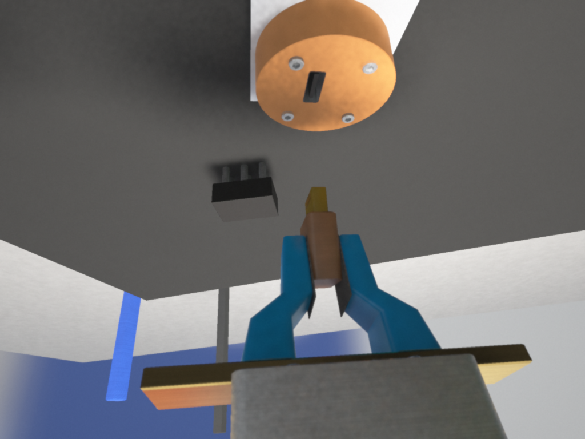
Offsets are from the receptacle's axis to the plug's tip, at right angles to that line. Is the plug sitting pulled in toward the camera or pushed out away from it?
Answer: Pushed out away from the camera, 16 mm.

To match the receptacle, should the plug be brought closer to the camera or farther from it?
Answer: Closer

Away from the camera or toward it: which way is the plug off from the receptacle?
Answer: away

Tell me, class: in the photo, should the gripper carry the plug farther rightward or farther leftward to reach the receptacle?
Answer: It should carry it farther rightward.

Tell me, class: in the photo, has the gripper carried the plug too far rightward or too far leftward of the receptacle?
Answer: It has carried it too far leftward.

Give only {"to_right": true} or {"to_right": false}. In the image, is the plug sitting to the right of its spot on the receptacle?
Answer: {"to_right": false}
